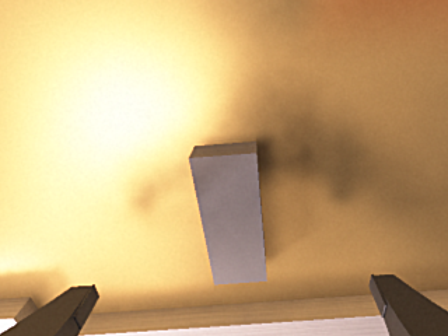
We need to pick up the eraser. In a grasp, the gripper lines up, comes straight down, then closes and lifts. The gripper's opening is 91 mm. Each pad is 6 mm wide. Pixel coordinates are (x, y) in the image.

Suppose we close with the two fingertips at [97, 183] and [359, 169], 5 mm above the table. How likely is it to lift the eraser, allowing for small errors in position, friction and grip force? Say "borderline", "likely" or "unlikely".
likely
